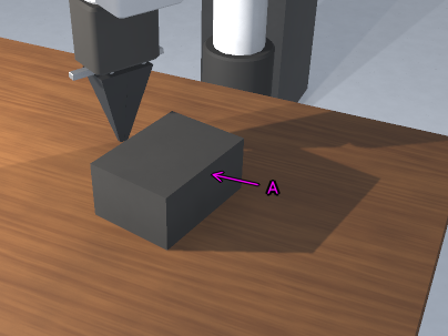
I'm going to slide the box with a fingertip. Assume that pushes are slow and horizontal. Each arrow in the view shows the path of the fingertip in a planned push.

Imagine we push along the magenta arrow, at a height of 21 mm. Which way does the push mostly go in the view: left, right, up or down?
left

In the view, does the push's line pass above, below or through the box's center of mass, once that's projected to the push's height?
Above it

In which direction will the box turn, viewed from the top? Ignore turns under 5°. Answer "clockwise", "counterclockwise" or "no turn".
counterclockwise
